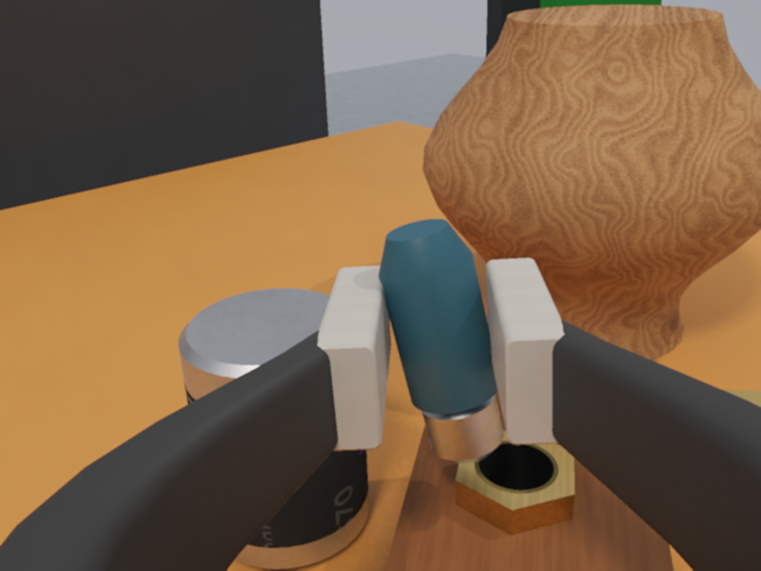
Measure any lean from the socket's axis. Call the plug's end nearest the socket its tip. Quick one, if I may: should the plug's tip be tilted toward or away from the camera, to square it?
Away
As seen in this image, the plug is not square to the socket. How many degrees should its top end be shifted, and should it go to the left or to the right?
13 degrees, to the right
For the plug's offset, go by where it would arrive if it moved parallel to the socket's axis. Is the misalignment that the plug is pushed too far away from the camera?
No
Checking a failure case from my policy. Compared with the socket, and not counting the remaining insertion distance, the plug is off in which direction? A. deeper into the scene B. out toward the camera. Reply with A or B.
B
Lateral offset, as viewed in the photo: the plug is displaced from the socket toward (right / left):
Left
